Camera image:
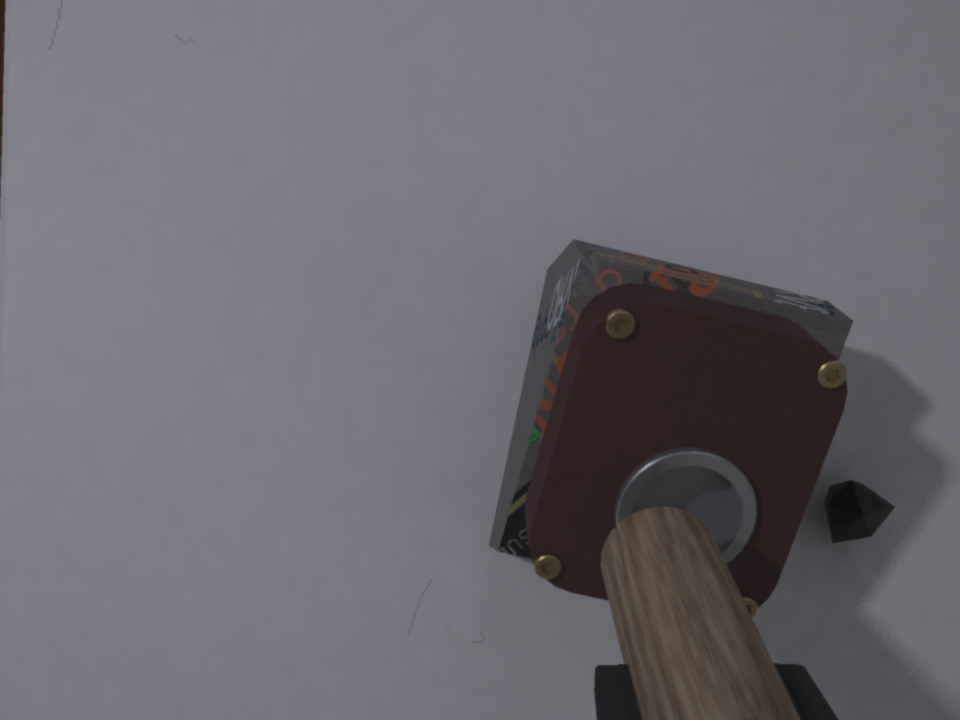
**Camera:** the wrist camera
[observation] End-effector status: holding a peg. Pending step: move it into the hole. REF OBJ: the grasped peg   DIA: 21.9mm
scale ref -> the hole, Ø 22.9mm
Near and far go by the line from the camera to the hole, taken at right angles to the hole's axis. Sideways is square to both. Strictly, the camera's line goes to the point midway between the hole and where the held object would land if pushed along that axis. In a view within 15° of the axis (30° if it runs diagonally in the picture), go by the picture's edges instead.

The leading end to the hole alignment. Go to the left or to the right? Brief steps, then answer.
Leading end at [658, 559], hole at [686, 517]
Gap along the axis ≈ 17.3 mm
Pushed straight in, it lands at [643, 517]
Its miss has a component of 40.1 px to the left
Scale that way ≈ 4.92 px/mm
Offset = 40.1 / 4.92 = 8.2 mm
Final answer: Right

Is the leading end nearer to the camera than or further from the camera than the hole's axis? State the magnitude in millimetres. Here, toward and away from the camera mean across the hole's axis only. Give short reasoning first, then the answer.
Leading end at [658, 559], hole at [686, 517]
Gap along the axis ≈ 17.3 mm
Pushed straight in, it lands at [643, 517]
Its miss has a component of 15.0 px nearer to the camera
Scale that way ≈ 4.37 px/mm
Offset = 15.0 / 4.37 = 3.4 mm
Final answer: Nearer, 3.4 mm
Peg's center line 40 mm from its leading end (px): [706, 693]
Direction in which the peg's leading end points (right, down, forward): [-0.01, -0.31, 0.95]
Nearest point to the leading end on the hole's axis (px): [705, 559]
